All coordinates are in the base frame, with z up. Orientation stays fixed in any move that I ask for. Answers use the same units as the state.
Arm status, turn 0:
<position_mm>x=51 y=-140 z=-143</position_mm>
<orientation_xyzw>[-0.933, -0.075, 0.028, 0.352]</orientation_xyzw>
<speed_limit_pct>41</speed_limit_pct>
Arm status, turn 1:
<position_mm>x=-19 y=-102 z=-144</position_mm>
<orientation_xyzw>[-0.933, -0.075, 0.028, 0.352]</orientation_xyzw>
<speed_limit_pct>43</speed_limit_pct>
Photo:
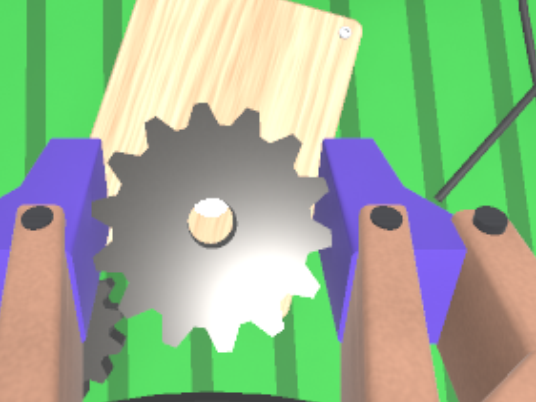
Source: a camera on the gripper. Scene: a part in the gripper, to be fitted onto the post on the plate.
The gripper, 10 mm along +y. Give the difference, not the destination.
x=0 y=10 z=0
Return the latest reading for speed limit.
43%
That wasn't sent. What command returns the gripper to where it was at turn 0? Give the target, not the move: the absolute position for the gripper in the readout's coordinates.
x=51 y=-140 z=-143
